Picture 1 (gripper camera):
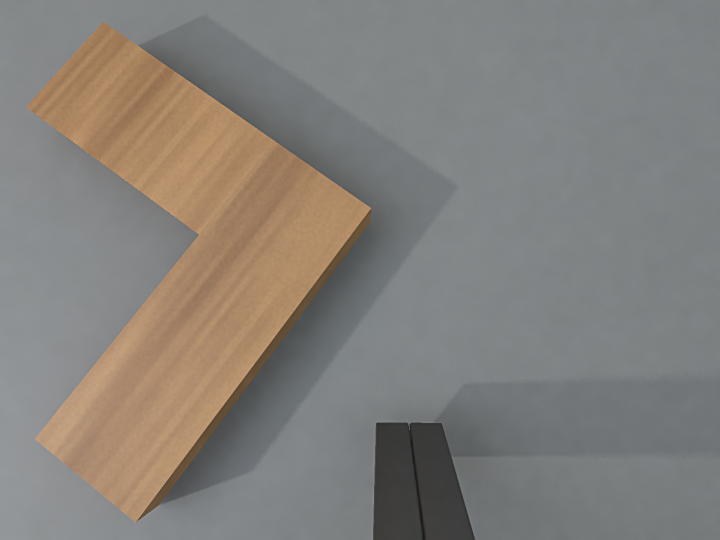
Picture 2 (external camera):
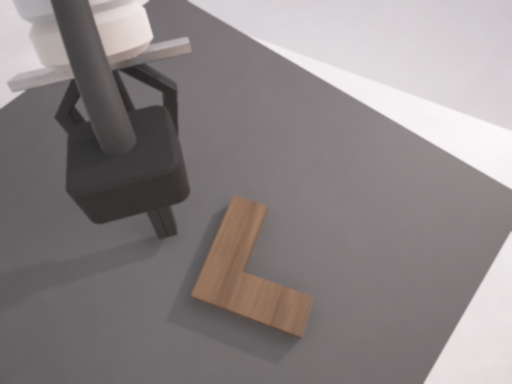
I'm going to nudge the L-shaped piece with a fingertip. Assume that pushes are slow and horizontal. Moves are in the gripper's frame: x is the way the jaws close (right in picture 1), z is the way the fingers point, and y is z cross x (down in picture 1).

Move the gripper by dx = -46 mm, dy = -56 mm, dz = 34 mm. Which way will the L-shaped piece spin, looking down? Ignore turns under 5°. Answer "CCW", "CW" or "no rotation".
CCW
